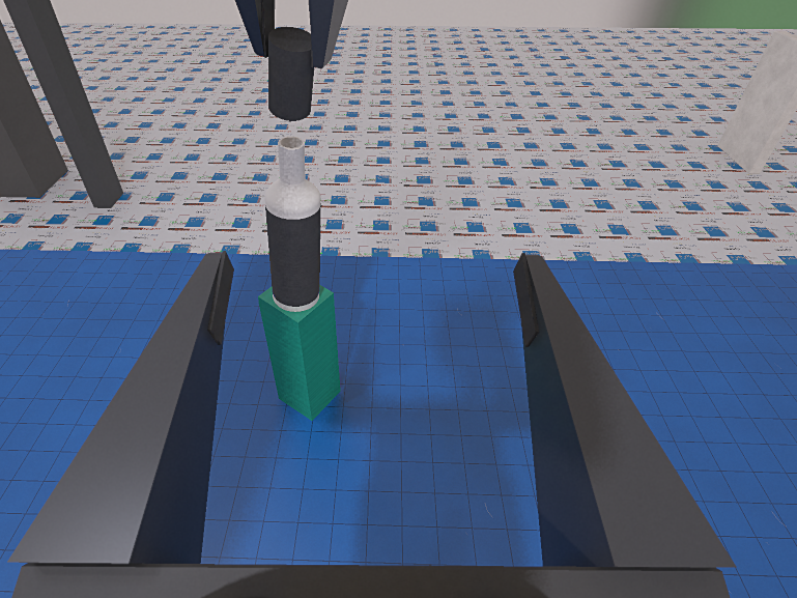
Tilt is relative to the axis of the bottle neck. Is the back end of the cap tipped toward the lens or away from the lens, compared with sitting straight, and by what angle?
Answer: Toward the lens, 9°
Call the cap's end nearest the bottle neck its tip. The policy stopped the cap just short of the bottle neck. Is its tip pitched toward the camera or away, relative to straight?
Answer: Its tip is pitched away from the camera.
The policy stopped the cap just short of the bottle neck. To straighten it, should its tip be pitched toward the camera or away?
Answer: Its tip should be pitched toward the camera.
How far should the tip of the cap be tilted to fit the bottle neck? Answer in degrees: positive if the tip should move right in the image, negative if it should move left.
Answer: +4°
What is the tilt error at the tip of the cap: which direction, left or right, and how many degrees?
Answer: Left, 4°
